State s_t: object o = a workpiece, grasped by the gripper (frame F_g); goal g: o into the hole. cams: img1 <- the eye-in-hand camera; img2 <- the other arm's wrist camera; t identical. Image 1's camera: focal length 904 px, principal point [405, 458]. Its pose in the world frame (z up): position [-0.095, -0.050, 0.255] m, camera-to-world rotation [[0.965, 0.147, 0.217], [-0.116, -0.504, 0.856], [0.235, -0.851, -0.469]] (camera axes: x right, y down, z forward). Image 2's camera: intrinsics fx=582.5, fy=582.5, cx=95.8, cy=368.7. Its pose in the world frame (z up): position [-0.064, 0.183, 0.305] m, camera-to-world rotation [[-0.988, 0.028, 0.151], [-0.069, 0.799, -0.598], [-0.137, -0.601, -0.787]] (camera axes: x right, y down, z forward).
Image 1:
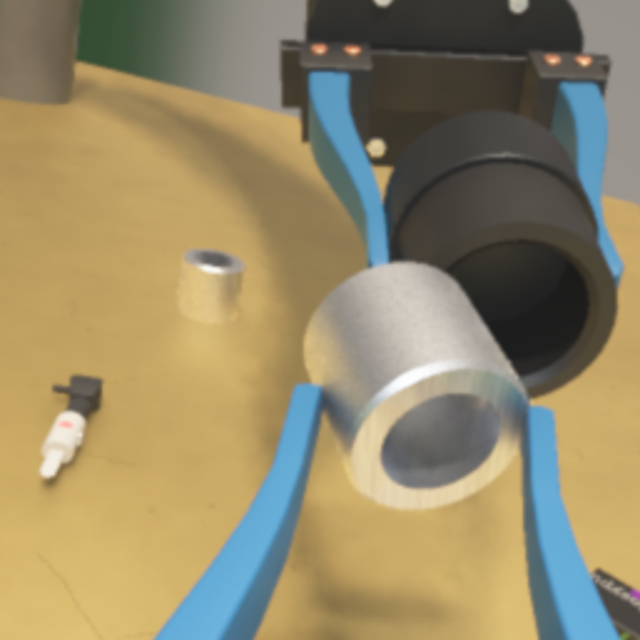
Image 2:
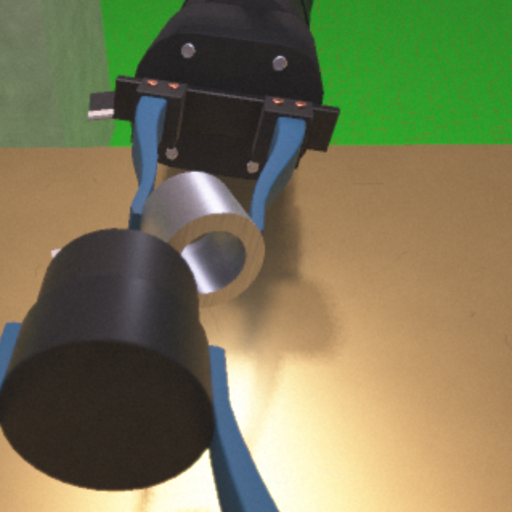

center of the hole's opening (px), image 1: [510, 320]
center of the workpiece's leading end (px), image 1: [388, 339]
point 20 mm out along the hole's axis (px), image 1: [529, 394]
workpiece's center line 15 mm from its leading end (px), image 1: [420, 401]
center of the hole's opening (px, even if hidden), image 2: [119, 299]
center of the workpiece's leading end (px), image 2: [211, 263]
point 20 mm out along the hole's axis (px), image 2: [124, 256]
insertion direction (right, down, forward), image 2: [-0.10, 0.65, -0.75]
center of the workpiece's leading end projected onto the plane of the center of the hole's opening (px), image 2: [214, 292]
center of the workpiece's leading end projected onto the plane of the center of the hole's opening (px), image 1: [385, 292]
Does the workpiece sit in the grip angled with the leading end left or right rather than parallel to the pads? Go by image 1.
left
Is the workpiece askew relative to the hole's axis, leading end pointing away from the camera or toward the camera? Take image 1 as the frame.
toward
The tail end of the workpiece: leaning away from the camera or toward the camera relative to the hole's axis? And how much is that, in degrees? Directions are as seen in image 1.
4° away
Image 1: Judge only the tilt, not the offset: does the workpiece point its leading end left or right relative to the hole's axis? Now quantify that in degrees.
13° left
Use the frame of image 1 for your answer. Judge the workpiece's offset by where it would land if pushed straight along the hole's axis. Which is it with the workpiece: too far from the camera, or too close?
Too close to the camera, 9.8 mm.
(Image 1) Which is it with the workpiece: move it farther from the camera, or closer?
Move it farther from the camera, 9.8 mm.
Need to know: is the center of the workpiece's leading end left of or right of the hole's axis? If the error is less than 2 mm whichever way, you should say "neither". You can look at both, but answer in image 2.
right
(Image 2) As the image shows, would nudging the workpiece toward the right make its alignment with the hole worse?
Yes
